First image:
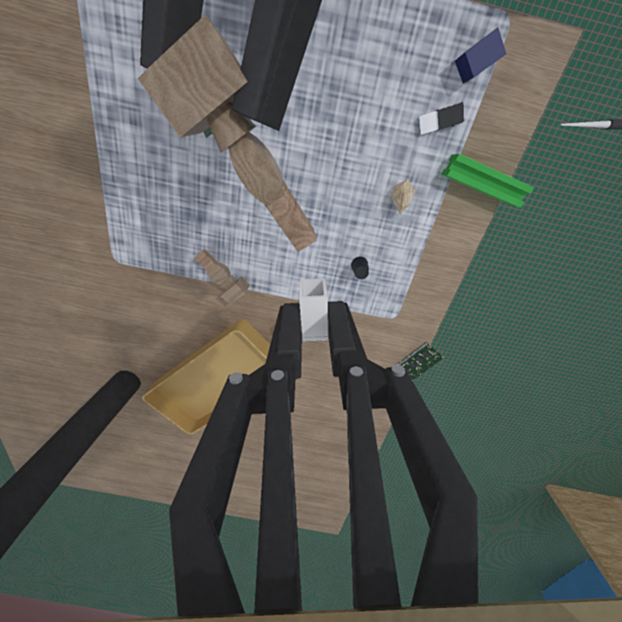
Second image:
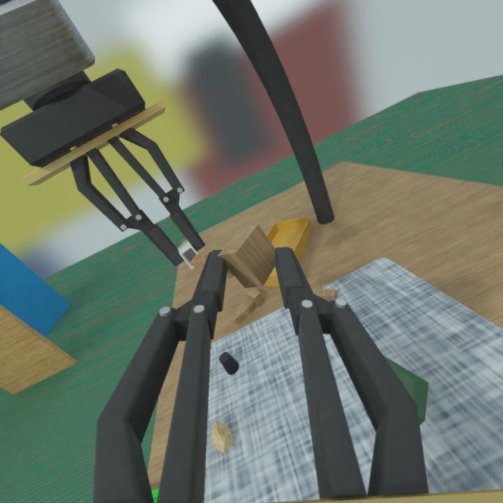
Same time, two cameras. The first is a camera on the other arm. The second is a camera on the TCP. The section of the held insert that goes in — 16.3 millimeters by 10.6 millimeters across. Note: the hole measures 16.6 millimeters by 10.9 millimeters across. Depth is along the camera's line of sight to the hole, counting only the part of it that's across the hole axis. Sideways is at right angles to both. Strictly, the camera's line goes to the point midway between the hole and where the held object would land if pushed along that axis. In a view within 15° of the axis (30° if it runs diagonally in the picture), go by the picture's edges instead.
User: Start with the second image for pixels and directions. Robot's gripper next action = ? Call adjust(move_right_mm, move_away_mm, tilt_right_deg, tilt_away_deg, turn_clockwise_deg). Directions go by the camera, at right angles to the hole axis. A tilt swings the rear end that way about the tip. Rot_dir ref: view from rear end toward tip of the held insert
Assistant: adjust(-2.5, -2.0, -28, 8, 3)
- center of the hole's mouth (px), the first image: (312, 287)
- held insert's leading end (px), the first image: (306, 240)
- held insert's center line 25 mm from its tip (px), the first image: (275, 194)
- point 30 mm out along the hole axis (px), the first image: (310, 231)
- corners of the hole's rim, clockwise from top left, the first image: (302, 280), (322, 279), (324, 295), (302, 296)
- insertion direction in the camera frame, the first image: [0.04, 0.83, 0.55]
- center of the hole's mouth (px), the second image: (191, 257)
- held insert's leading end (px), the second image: (198, 265)
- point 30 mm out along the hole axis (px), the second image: (196, 266)
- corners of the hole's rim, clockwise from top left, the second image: (181, 254), (191, 247), (201, 260), (192, 267)
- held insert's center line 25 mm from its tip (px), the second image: (214, 262)
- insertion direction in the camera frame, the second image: [-0.37, -0.21, 0.90]
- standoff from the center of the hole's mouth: 24.8 mm
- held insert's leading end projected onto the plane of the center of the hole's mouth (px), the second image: (194, 258)
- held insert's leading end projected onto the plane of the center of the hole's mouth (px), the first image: (308, 285)

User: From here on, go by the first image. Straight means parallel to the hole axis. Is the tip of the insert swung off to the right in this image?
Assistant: Yes.
